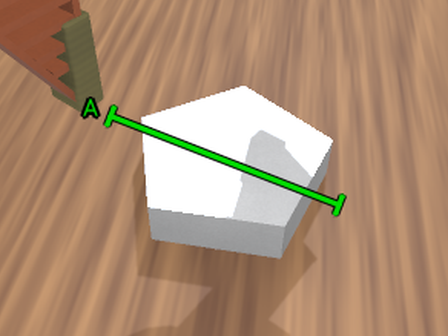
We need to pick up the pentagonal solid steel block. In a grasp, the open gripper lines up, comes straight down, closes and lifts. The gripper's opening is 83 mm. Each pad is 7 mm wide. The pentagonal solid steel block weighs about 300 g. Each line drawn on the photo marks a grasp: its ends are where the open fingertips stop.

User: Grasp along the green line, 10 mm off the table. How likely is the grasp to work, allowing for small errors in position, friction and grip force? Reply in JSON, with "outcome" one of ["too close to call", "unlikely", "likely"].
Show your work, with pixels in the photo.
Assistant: Open fingertips: [110, 116] and [339, 205]
Way in: clear.
The fingers overlap it by 5 mm from their tips.
Width at the pads: 59 mm
Once gripped, the pads press on it head-on.
Weight: about 300 g
Center of mass: [229, 167], 3 mm horizontally from the middle of where it's gripped
The pads can hold that.
Answer: {"outcome": "likely"}
